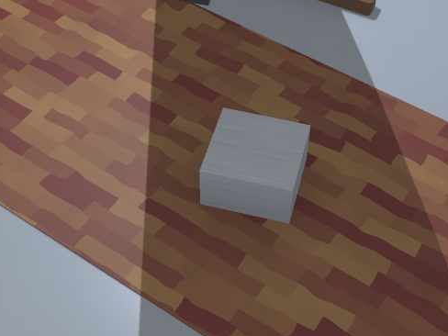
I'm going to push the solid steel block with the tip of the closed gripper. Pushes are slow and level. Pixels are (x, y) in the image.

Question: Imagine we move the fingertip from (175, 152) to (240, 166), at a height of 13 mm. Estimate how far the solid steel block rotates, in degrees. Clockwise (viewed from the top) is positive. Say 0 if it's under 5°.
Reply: 0
